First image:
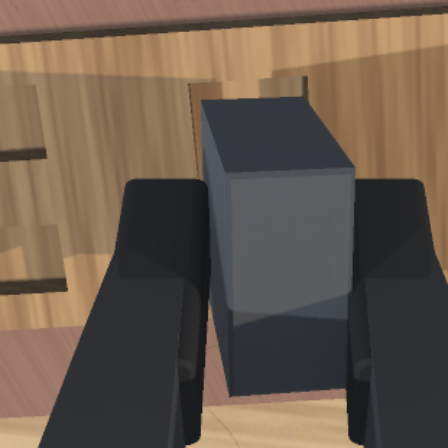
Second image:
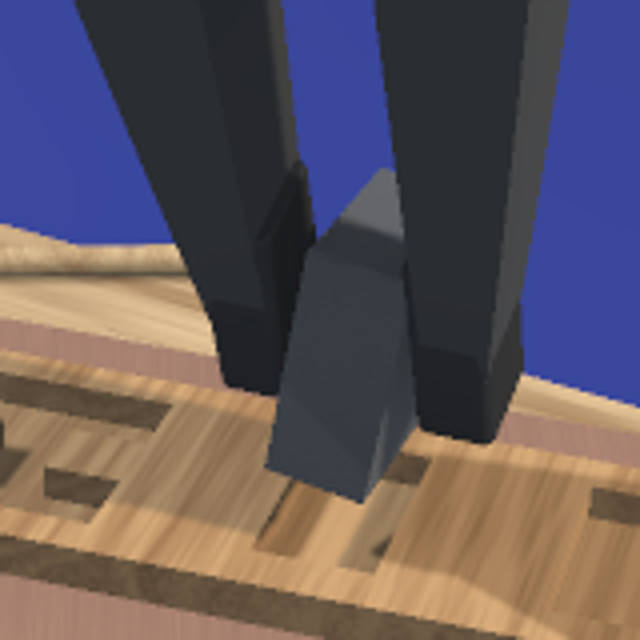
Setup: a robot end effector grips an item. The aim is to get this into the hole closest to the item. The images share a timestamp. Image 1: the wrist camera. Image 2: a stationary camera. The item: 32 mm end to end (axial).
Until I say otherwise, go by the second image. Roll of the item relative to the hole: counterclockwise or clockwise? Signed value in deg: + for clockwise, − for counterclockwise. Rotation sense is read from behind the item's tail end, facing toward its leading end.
3.9
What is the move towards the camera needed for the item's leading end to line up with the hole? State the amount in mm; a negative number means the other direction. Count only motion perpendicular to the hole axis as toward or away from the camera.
1.2
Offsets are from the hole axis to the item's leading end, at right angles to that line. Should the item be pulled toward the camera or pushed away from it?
pulled
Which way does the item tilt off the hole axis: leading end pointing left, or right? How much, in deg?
8.2° left
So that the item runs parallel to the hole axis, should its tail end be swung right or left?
Left
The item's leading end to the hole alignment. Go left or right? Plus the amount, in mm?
0.2 mm left
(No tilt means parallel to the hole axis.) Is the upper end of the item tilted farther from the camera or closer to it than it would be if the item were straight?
closer
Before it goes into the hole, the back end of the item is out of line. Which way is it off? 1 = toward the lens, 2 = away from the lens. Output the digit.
1
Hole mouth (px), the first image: [255, 178]
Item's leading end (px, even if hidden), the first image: [252, 191]
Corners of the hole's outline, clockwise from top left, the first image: [188, 83], [307, 75], [318, 268], [207, 274]
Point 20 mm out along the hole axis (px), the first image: [252, 230]
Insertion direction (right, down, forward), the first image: [0.00, -0.38, 0.93]
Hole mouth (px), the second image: [344, 502]
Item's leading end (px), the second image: [348, 440]
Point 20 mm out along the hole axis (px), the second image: [350, 368]
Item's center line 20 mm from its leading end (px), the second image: [377, 307]
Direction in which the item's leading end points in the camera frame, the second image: [-0.20, 0.79, 0.57]
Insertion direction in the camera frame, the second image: [-0.06, 0.83, 0.55]
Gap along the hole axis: 8.8 mm
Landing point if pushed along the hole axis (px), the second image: [346, 497]
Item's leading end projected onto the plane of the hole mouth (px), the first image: [254, 171]
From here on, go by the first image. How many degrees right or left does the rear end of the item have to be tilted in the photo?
8.4° left.
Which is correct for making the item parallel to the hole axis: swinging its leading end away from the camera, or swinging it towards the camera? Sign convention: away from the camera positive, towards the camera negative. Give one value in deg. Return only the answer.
-1.1
